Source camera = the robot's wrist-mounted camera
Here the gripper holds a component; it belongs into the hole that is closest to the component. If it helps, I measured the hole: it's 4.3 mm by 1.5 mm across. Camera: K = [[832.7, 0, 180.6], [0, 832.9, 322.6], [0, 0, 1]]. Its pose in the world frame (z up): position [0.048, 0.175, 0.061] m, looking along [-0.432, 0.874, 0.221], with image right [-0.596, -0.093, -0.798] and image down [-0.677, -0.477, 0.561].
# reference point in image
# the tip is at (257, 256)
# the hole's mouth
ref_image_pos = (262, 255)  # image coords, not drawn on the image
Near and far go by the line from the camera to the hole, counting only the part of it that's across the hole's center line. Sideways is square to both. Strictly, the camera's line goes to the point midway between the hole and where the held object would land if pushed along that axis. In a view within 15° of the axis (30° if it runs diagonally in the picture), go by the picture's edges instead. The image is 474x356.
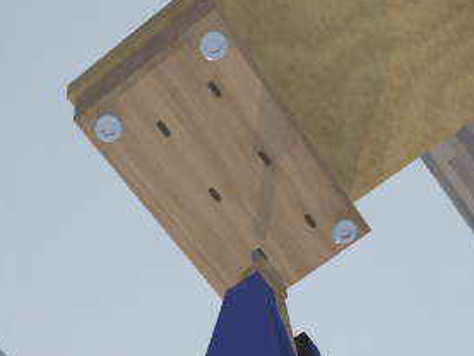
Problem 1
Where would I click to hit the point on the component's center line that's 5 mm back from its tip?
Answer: (259, 265)
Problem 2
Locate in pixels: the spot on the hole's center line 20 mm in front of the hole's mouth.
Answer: (277, 291)
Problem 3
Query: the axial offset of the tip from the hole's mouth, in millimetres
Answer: 2.4
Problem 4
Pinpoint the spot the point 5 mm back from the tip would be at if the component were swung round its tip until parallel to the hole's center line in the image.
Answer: (261, 264)
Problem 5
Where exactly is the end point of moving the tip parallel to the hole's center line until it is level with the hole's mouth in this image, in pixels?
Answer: (256, 252)
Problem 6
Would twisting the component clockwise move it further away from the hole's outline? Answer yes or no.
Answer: No
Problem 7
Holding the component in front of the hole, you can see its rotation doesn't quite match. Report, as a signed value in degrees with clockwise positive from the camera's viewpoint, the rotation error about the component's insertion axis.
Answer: -11 degrees
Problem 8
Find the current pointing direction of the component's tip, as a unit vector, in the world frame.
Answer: [-0.05, 1.00, -0.08]
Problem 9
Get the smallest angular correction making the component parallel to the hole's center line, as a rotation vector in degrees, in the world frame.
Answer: [5, 0, -3]
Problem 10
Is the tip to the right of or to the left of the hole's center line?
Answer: left
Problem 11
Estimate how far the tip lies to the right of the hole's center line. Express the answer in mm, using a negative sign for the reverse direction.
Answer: -1.0
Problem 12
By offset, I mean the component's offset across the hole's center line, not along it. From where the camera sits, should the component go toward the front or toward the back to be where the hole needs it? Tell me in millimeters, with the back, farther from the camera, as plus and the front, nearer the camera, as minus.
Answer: +1.4 mm
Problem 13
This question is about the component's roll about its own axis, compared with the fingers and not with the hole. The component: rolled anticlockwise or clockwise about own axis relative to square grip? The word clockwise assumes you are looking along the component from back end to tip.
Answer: anticlockwise
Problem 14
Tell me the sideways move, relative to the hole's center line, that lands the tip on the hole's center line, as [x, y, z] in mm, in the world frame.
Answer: [-1.6, 0.0, -0.7]
